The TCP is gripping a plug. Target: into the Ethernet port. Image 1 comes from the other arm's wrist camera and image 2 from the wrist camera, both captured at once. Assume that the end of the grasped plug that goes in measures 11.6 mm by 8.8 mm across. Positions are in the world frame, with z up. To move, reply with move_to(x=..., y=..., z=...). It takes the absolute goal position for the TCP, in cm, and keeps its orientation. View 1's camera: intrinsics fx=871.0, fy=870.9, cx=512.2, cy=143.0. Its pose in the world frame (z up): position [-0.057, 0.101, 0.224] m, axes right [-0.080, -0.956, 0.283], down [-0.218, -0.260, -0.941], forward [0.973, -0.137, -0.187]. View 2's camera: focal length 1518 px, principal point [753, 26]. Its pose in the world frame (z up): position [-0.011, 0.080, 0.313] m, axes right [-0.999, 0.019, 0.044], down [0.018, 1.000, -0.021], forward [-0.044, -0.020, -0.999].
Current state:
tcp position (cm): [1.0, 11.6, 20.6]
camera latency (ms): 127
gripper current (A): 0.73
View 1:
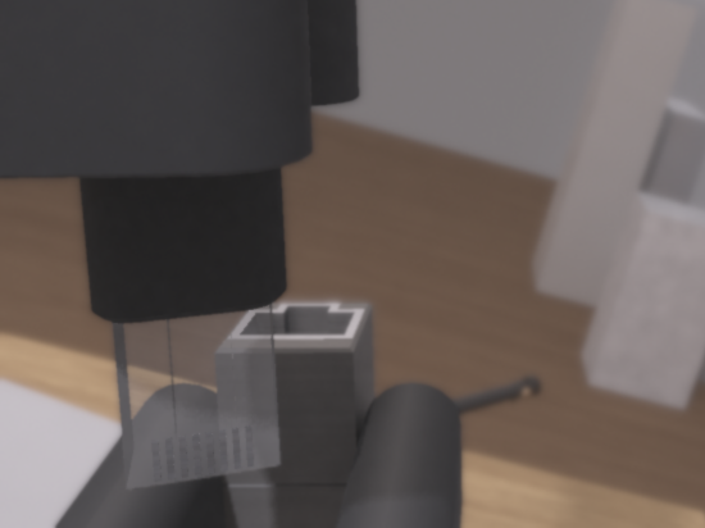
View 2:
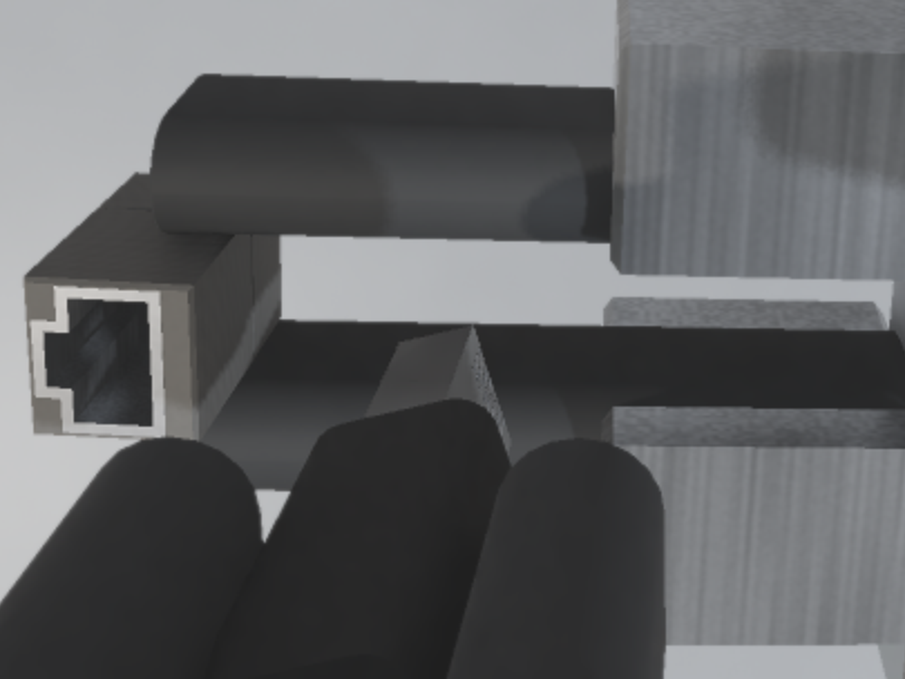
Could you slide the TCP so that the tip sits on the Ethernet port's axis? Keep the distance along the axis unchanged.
move_to(x=4.0, y=11.3, z=20.6)
